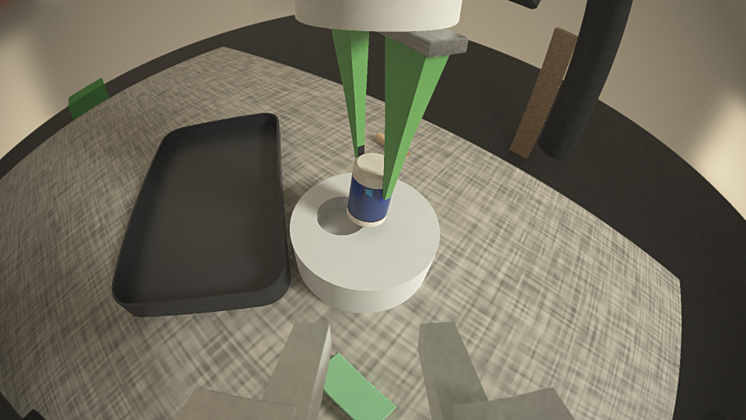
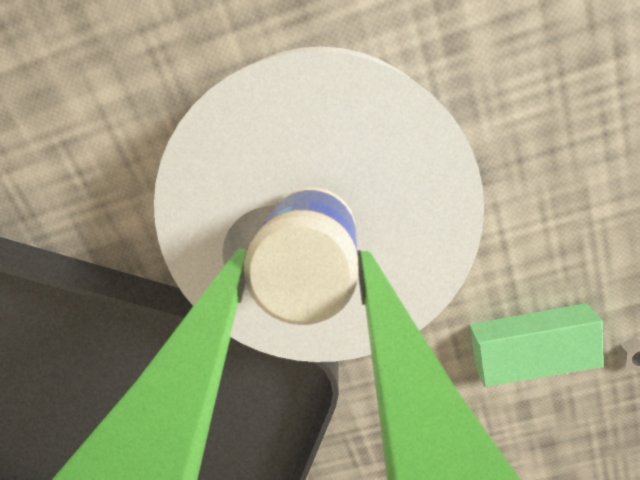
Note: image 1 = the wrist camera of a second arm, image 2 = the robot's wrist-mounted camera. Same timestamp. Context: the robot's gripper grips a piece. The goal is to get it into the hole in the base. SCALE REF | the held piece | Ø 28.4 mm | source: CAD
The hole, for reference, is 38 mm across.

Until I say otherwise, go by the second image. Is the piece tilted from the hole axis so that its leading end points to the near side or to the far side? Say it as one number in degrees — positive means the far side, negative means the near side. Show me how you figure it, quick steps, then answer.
If it were straight, the piece would be seen about 22° from end-on
It's seen about 15° from end-on
Its rear end leans 22 - 15 = 7° to the near side, so its leading end points to the far side
So: 7
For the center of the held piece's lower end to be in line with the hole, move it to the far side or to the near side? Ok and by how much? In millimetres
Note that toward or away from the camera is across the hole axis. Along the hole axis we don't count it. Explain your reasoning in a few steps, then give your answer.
The second image: leading end at [312, 229], hole at [276, 257]
The first image: leading end at [366, 214], hole at [342, 214]
Let g be the gap along the axis, d the offset away from the second image's camera, and s the offset to the right in the second image
s ≈ 10.1 mm
In the second image it looks -11.5 mm out along the axis: 0.43 g + 0.9 d - 0.06 s = -11.5
In the first image it looks 0.1 mm out along the axis: 0.65 g - 0.24 d - 0.72 s = 0.1
Solving: g = 5.8 mm, d = -14.9 mm
So: Far side, 14.9 mm
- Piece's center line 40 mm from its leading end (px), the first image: [375, 169]
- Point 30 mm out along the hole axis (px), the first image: [342, 185]
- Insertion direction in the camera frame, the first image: [-0.08, 0.67, 0.74]
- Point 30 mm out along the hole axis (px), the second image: [266, 299]
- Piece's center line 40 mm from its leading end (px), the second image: [301, 269]
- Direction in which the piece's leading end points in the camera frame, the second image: [0.05, -0.27, 0.96]
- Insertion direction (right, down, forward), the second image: [0.02, -0.39, 0.92]
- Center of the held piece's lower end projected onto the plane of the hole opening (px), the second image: [312, 223]
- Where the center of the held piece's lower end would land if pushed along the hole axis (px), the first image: [365, 219]
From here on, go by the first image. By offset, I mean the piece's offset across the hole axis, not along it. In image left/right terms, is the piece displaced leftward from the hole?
No
